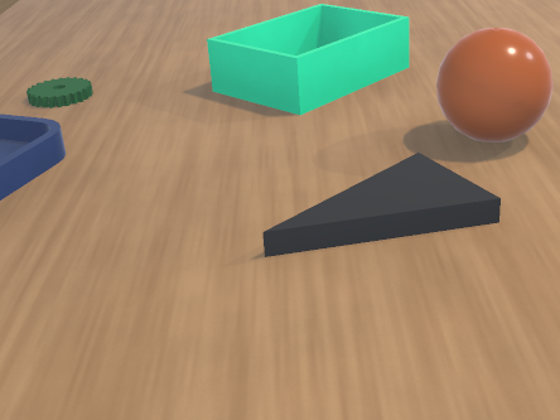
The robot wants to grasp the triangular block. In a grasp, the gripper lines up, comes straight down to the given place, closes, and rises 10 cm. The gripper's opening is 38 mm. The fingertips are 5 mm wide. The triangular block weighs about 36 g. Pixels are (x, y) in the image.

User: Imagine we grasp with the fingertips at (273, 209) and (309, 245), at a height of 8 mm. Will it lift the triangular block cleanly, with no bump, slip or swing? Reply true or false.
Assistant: true
